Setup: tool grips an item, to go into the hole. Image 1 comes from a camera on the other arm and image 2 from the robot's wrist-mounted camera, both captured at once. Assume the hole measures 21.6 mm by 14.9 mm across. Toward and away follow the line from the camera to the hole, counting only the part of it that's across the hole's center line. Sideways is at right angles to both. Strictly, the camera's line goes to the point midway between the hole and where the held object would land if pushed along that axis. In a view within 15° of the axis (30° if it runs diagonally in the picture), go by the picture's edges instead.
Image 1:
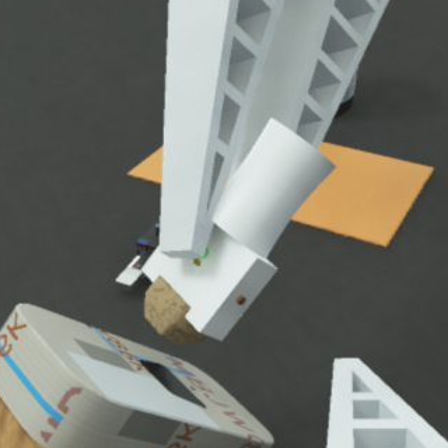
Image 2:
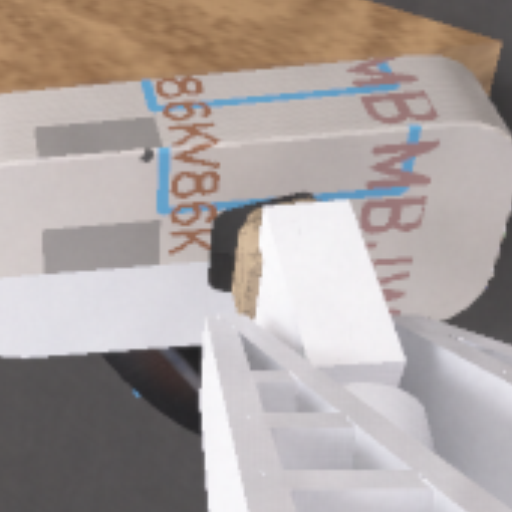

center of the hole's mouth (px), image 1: [169, 381]
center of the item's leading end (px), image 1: [161, 328]
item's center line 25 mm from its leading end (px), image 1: [215, 258]
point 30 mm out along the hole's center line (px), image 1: [232, 290]
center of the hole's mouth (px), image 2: [259, 248]
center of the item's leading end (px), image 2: [278, 230]
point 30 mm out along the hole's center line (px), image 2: [312, 405]
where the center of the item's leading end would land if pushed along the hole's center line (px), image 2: [262, 187]
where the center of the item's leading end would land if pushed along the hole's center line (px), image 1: [143, 355]
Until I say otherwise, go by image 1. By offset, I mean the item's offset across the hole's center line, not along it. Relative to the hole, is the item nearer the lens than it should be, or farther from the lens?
Farther
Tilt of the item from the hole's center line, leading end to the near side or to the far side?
far side
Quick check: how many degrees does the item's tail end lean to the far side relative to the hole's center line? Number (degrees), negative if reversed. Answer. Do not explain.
-4
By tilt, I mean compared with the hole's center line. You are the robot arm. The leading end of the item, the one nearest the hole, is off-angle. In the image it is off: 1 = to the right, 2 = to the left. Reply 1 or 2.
2
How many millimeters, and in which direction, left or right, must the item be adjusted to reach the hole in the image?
10.0 mm, right
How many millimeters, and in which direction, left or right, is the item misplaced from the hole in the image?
10.0 mm, left
